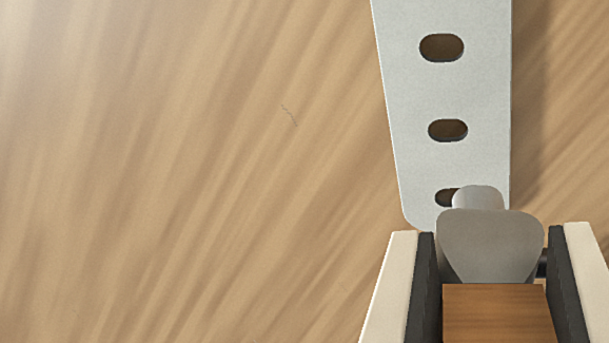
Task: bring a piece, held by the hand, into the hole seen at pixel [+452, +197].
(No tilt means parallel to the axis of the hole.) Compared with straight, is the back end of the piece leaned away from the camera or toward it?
Toward the camera
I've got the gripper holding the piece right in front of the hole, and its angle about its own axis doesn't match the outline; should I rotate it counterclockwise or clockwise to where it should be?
Rotate it 10° counterclockwise.
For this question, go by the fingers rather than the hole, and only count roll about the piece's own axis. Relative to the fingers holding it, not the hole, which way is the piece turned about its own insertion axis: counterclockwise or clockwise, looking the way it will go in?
Clockwise
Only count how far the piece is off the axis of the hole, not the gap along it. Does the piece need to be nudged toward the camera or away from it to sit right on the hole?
Away from it
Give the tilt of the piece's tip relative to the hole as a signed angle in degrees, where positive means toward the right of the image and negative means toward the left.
-4°
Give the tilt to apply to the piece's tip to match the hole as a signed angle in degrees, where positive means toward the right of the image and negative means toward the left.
+4°
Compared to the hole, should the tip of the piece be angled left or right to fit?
Right.
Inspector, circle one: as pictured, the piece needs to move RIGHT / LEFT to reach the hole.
Left
